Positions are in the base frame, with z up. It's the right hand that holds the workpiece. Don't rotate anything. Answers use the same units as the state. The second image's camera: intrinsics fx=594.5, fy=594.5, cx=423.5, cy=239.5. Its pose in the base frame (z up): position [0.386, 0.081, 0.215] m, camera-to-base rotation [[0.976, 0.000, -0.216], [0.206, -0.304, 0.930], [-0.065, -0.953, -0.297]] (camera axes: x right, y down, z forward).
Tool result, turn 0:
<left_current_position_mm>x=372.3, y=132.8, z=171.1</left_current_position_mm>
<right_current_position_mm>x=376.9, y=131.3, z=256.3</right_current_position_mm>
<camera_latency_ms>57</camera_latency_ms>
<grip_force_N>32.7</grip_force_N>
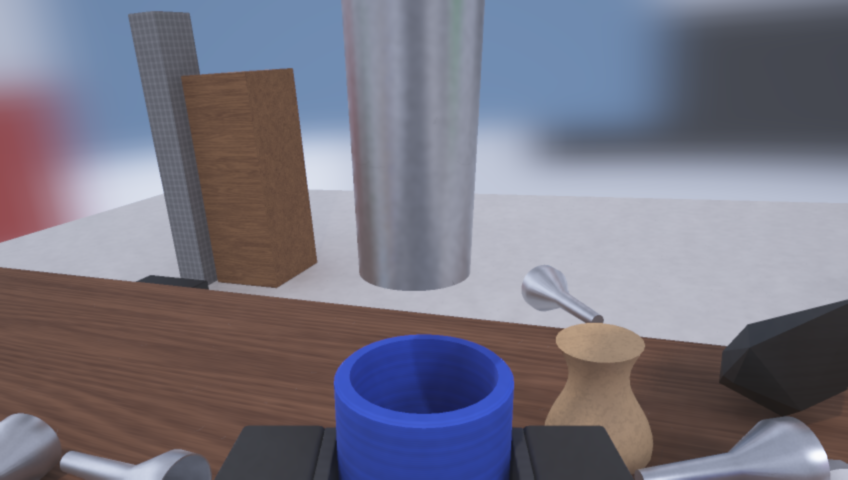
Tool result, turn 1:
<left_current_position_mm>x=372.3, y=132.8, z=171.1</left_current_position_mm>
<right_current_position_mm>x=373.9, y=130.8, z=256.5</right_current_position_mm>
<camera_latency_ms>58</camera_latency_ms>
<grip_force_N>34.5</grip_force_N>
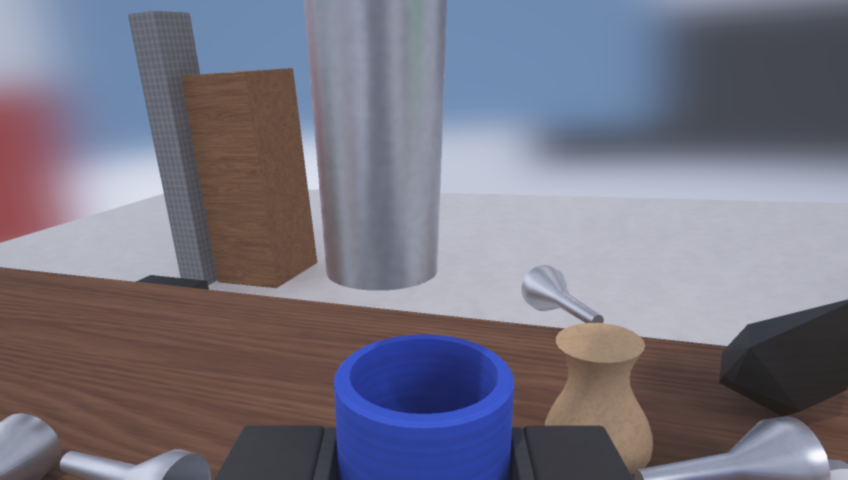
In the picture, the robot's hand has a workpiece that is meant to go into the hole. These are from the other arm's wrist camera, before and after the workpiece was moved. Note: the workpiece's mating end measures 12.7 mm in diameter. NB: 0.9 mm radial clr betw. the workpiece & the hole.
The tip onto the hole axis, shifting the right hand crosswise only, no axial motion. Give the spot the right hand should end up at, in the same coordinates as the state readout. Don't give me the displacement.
x=377.5, y=132.3, z=256.2
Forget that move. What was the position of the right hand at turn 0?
x=376.9, y=131.3, z=256.3
